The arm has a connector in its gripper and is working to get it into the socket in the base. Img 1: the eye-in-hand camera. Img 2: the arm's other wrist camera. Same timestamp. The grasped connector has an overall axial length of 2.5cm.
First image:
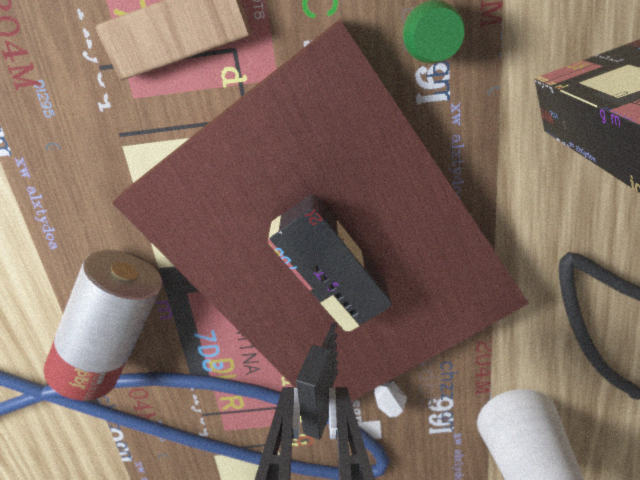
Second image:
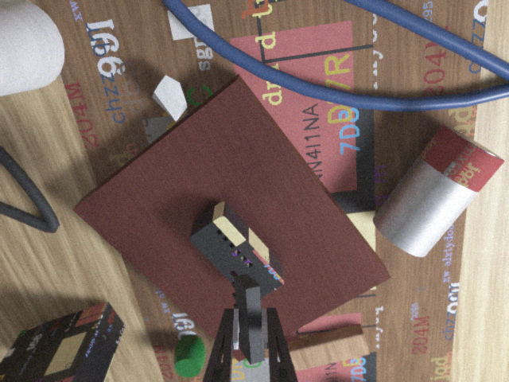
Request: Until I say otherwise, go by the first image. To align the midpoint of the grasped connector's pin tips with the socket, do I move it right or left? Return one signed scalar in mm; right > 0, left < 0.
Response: 1.2
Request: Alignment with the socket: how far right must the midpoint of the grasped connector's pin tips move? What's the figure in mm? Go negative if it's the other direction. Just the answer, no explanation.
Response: 1.2
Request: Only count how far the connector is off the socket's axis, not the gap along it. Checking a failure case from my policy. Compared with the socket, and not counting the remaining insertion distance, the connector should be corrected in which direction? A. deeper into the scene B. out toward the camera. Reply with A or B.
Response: A
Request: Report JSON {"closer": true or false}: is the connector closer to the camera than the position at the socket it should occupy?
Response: {"closer": true}
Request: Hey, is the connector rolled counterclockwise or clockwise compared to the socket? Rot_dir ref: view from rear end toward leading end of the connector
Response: Clockwise
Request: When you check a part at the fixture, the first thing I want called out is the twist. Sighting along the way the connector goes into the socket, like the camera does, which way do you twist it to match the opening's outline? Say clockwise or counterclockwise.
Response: counterclockwise
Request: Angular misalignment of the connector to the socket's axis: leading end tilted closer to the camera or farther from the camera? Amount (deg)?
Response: 15° closer
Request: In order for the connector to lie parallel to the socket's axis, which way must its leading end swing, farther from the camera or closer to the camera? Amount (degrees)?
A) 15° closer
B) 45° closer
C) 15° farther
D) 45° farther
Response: C
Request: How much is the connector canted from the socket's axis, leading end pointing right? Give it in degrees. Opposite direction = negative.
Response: 22
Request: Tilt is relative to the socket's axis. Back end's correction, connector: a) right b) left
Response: a
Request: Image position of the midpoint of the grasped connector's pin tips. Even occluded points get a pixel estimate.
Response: x=335, y=348
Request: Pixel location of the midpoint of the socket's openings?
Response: x=335, y=291
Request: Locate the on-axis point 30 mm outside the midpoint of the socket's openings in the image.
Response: x=338, y=337
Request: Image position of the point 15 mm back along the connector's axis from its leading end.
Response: x=320, y=384
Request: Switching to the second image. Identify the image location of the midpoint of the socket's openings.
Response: x=234, y=249
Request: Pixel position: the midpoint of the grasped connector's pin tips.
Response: x=234, y=299
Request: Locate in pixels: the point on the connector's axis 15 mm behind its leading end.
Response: x=246, y=314
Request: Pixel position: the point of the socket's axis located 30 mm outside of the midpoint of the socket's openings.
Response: x=232, y=286
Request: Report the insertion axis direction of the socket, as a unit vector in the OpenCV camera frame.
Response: [0.00, -0.44, 0.90]
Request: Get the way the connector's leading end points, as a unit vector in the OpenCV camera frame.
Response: [-0.35, -0.15, 0.92]
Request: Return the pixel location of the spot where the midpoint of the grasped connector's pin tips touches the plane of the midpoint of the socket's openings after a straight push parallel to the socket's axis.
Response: x=236, y=250
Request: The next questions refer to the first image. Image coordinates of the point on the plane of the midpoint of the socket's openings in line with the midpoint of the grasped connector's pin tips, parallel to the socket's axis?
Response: x=332, y=289
